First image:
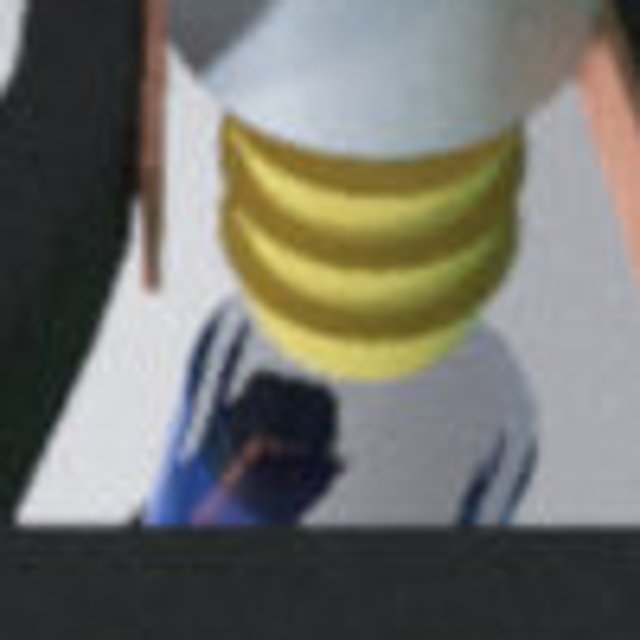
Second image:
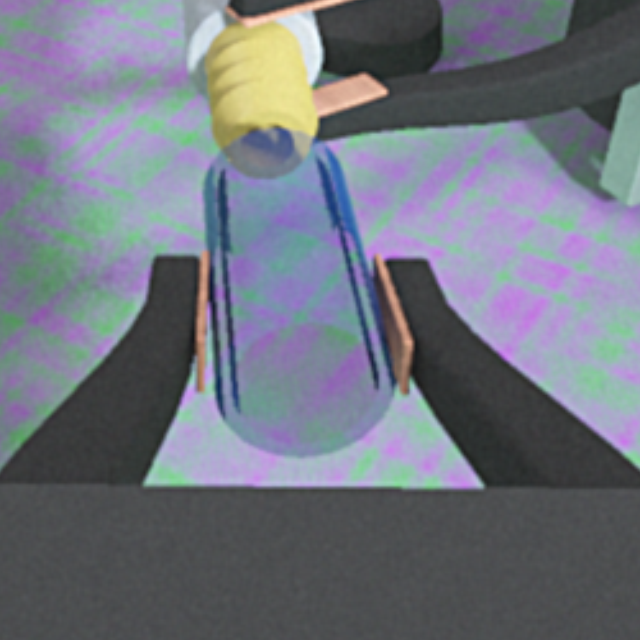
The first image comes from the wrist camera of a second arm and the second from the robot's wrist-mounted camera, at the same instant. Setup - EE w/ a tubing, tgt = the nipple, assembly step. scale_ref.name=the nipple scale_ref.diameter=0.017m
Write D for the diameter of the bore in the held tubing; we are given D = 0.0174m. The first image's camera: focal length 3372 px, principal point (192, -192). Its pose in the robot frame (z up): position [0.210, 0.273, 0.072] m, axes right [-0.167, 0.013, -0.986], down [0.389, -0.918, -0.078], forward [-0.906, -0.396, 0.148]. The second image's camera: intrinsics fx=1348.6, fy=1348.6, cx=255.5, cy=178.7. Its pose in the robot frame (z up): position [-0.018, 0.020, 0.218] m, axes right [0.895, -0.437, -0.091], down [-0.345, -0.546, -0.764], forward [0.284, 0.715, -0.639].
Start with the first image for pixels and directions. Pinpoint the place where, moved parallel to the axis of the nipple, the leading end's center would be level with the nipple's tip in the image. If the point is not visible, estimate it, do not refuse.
(368, 284)
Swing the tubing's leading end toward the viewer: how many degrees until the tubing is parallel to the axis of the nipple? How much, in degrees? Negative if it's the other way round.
-1
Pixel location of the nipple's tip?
(366, 284)
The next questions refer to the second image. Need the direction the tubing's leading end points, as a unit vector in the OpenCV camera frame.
[-0.06, -0.46, 0.89]
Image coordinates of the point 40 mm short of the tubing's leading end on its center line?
(299, 345)
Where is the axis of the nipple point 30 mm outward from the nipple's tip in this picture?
(287, 272)
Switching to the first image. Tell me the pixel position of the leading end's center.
(363, 405)
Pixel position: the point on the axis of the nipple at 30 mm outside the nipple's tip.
(354, 576)
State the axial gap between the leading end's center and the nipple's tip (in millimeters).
11.6 mm
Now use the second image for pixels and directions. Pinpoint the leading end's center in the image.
(274, 192)
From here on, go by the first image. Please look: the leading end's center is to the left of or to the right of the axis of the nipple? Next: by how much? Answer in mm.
right, 0.1 mm
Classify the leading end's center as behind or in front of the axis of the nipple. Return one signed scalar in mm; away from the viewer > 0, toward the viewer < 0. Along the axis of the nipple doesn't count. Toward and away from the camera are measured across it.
0.0
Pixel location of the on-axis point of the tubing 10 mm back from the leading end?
(331, 495)
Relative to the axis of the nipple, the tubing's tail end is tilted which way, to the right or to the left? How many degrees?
left, 10°
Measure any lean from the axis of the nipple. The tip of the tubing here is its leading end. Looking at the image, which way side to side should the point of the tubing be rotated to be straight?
Left
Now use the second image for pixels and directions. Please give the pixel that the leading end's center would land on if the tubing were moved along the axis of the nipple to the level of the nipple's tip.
(267, 146)
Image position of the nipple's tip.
(267, 145)
